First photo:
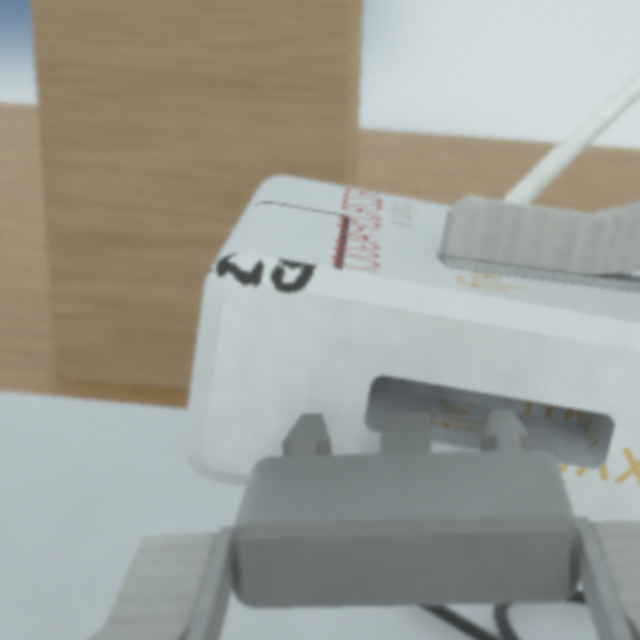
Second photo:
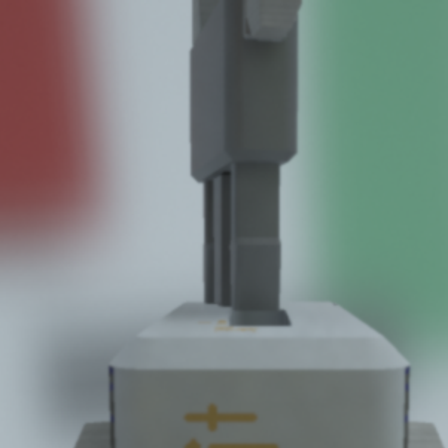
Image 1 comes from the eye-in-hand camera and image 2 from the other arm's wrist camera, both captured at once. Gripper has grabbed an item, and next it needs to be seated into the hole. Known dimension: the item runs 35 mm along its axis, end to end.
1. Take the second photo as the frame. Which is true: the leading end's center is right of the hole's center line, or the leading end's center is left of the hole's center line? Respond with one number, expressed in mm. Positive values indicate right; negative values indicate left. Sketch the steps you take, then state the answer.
Leading end at [238, 306], hole at [259, 316]
Gap along the axis ≈ 0.7 mm
Pushed straight in, it lands at [238, 311]
Its miss has a component of 21.1 px left
Scale that way ≈ 8.33 px/mm
Offset = 21.1 / 8.33 = 2.5 mm
Final answer: -2.5
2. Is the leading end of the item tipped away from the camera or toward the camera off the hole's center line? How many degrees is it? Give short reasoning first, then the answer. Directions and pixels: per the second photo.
Leading end at [238, 306]
30 mm back along its center line: [238, 58]
If it were straight, that would be at [237, 57]
The difference has a component of 1.0 px away from the camera
At about 1.72 px/mm, that's 1.0 / 1.72 = 0.6 mm
Its rear end leans asin(0.6 / 30) = 1° that way, so its leading end points toward the camera
Final answer: toward, 1°
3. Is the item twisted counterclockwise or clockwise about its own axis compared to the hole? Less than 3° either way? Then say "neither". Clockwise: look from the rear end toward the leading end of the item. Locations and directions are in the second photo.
counterclockwise
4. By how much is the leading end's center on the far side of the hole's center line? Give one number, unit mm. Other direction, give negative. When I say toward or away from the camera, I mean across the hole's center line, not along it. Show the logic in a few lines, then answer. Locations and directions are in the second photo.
The second photo: leading end at [238, 306], hole at [259, 316]
The first photo: leading end at [406, 433], hole at [489, 422]
Let g be the gap along the axis, d the offset away from the second photo's camera, and s the offset to the right in the second photo
s ≈ -2.5 mm
In the second photo it looks 1.3 mm out along the axis: 1.0 g + 0.07 d = 1.3
In the first photo it looks -9.2 mm across the axis (right is positive): -0.92 d + 0.39 s = -9.2
Solving: g = 0.7 mm, d = 8.9 mm
Final answer: +8.9
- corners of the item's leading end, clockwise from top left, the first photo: [299, 413], [513, 408], [513, 453], [302, 457]
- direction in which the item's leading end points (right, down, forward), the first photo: [0.01, -0.34, 0.94]
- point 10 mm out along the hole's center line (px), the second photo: [259, 229]
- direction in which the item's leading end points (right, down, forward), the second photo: [0.00, 0.99, 0.11]
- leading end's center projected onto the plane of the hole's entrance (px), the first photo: [406, 431]
